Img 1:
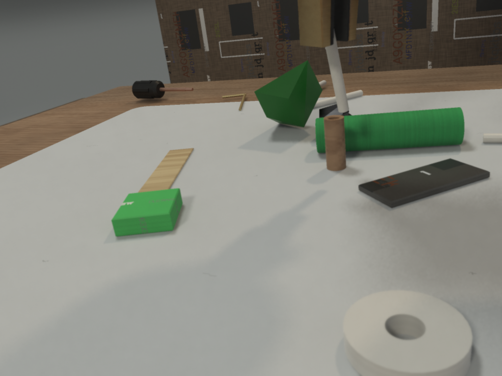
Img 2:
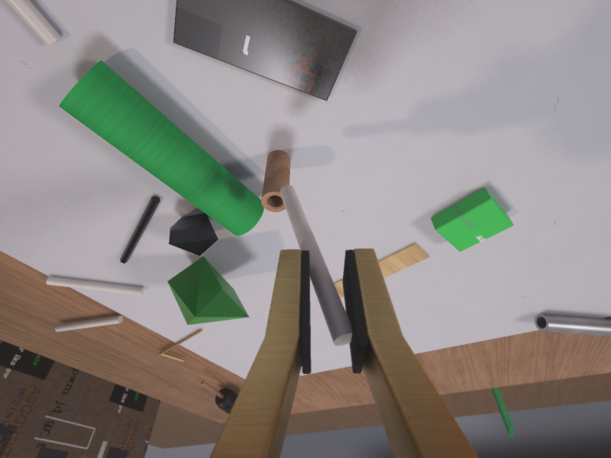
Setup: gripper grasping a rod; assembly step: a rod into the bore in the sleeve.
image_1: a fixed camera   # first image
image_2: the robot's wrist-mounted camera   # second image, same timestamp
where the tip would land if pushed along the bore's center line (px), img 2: (288, 179)
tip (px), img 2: (287, 191)
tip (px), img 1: (343, 110)
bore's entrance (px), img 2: (274, 202)
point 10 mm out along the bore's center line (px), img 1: (332, 100)
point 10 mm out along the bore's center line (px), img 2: (273, 218)
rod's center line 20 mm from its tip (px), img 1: (337, 76)
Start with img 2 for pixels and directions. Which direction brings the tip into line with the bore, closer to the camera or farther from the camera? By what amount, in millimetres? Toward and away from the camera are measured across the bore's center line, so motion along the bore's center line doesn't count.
13 mm farther
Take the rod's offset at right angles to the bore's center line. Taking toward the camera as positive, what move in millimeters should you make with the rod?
-13 mm
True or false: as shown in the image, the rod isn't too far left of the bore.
True
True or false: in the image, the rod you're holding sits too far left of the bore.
False
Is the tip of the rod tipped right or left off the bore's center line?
left
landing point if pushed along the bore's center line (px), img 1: (344, 122)
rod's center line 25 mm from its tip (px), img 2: (304, 235)
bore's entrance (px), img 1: (333, 117)
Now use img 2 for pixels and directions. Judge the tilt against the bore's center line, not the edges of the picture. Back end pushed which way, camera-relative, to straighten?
Away from the camera.
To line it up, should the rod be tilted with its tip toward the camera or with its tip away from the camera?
Tilt it 4° with its tip toward the camera.
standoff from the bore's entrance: 7 mm
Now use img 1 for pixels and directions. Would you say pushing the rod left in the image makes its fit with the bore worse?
No
